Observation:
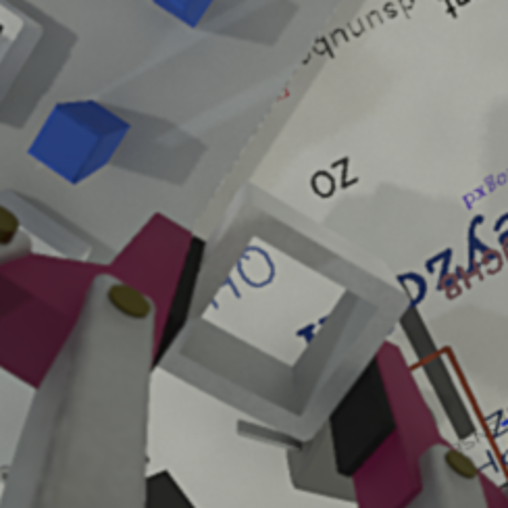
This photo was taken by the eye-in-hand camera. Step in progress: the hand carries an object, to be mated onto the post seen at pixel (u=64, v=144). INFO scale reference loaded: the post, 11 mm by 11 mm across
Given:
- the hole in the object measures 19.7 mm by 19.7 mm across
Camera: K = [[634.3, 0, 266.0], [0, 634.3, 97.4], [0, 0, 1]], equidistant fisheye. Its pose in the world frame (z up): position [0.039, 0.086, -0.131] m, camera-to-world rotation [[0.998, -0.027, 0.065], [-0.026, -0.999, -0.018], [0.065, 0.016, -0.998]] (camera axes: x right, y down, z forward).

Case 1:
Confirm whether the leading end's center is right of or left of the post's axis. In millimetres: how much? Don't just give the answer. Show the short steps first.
Leading end at (273, 291), post at (64, 144)
Gap along the axis ≈ 18.0 mm
Pushed straight on, it lands at (266, 261)
Its miss has a component of 201.7 px right
Scale that way ≈ 5.41 px/mm
Offset = 201.7 / 5.41 = 37.3 mm
Answer: 37.3 mm right
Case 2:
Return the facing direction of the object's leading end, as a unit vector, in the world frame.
[0.04, 0.02, -1.00]
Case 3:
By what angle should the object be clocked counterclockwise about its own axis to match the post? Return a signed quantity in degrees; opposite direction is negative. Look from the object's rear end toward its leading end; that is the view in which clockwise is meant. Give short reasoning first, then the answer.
Across its leading end, its midline runs from (201, 249) to (342, 329)
Matched to the post, that would run from (202, 247) to (341, 331)
So it's rolled about 1° counterclockwise
Answer: -1
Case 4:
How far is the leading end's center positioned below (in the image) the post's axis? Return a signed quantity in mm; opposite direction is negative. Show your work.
Leading end at (273, 291), post at (64, 144)
Gap along the axis ≈ 18.0 mm
Pushed straight on, it lands at (266, 261)
Its miss has a component of 116.4 px down in the image
Scale that way ≈ 5.34 px/mm
Offset = 116.4 / 5.34 = 21.8 mm
Answer: 21.8
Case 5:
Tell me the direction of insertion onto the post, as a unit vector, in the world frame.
[0.00, 0.00, -1.00]
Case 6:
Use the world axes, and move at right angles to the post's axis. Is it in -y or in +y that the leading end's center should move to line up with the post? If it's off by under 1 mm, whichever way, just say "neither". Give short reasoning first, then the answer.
Move right ≈ -37.3 mm, along [1.00, -0.03, 0.00]
Move down in the image ≈ -21.8 mm, along [-0.03, -1.00, 0.00]
y: -37.3 × -0.03 + -21.8 × -1.0 = 22.9 mm
Answer: +y
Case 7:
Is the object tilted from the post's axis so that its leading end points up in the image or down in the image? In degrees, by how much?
1 degree up
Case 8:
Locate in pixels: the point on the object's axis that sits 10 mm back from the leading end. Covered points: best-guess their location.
(276, 314)
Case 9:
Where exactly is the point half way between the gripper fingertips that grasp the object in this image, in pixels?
(266, 309)
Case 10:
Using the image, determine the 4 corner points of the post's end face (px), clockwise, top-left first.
(56, 109), (98, 137), (72, 180), (31, 151)
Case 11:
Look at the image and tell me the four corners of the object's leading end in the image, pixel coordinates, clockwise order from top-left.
(245, 178), (387, 262), (298, 391), (159, 315)
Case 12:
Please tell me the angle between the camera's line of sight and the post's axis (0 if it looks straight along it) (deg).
15
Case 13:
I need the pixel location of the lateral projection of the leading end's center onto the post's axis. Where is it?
(36, 155)
